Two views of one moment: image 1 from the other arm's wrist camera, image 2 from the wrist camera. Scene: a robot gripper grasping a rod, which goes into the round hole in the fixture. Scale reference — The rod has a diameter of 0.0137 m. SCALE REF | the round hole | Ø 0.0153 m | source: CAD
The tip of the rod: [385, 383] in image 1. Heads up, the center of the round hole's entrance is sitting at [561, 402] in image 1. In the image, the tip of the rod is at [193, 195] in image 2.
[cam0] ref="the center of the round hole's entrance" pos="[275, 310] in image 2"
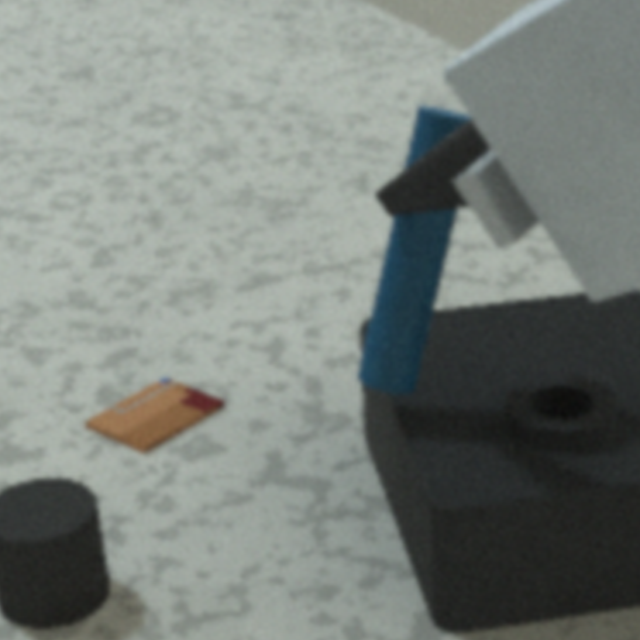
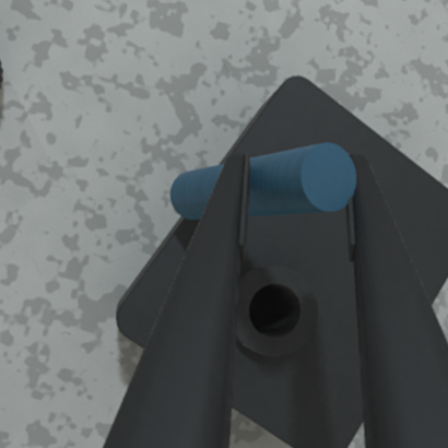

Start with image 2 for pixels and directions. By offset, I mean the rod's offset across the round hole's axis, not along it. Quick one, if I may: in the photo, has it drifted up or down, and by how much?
Up, 32.3 mm
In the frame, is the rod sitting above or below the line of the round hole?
Above
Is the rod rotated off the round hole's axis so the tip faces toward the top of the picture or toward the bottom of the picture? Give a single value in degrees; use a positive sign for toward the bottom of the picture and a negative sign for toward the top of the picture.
-2
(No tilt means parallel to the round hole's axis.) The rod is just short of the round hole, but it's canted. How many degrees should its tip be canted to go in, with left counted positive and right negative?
-19°
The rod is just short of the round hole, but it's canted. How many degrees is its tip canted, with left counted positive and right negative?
+19°
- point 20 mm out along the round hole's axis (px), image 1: [564, 324]
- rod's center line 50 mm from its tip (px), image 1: [435, 171]
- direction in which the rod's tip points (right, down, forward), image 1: [-0.22, 0.92, 0.32]
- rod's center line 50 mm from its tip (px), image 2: [293, 181]
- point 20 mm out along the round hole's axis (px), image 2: [293, 315]
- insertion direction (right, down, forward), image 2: [-0.27, 0.11, 0.96]
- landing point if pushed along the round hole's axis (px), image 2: [191, 196]
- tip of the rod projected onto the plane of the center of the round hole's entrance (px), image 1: [386, 395]
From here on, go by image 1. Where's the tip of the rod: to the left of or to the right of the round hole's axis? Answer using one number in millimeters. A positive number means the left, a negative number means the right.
40.4
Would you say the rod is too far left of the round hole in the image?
Yes
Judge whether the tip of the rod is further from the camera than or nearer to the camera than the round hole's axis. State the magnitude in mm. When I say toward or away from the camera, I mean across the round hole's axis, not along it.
further, 2.7 mm
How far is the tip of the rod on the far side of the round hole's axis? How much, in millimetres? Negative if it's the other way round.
2.7
